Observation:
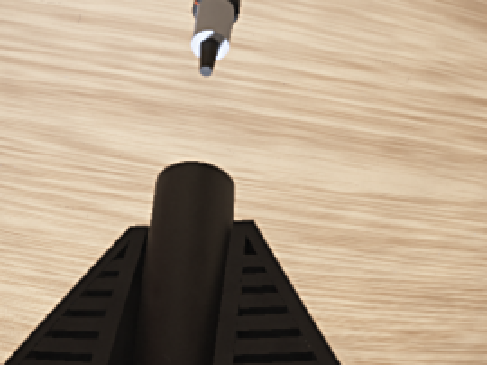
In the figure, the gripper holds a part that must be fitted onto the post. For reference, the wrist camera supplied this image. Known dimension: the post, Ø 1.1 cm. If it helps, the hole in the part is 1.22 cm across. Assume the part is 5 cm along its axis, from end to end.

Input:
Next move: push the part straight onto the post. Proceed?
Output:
Not yet. Shift the part 1.2 mm to the left and 6.8 mm further from the camera. Then slide it straight on.
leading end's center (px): (195, 186)
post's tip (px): (205, 71)
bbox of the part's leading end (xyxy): [156, 159, 235, 209]
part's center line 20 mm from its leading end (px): (187, 279)
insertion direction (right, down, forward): [-0.03, -0.74, 0.67]
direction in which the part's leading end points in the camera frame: [-0.05, -0.74, 0.67]
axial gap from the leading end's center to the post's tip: 40.9 mm
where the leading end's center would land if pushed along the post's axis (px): (214, 51)
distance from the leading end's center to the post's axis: 6.9 mm
